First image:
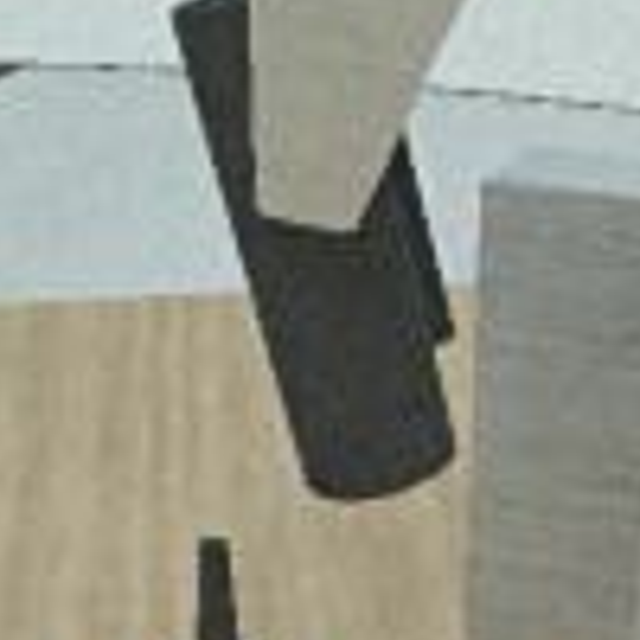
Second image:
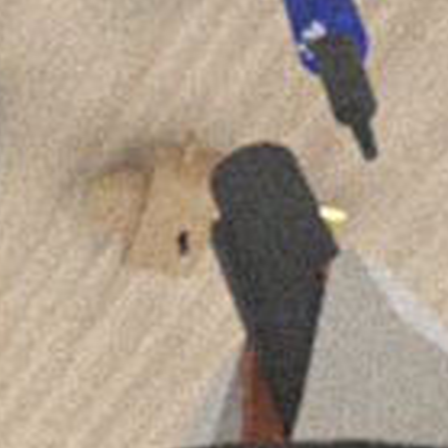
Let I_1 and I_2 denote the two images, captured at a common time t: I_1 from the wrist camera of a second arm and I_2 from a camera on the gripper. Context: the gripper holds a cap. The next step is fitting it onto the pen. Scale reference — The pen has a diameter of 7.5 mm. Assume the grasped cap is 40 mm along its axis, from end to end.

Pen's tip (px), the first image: (213, 543)
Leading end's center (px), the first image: (382, 466)
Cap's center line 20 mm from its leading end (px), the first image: (319, 238)
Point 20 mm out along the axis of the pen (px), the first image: (206, 295)
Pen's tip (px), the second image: (370, 154)
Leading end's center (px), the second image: (252, 173)
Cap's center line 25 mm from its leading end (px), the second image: (316, 318)
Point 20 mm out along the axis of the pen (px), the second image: (404, 251)
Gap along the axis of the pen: 2 mm
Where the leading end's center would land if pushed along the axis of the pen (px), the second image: (251, 165)
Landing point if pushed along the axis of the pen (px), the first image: (382, 485)

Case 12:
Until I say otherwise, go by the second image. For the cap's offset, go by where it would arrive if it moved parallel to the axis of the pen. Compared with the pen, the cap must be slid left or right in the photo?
Right

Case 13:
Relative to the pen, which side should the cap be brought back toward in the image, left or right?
Right

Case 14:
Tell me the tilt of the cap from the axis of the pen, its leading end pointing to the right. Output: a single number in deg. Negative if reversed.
-9

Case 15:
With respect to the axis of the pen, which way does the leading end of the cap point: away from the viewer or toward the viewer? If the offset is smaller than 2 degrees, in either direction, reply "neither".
Toward

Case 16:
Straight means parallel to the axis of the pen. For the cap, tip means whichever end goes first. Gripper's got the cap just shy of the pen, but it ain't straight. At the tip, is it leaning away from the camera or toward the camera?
Toward
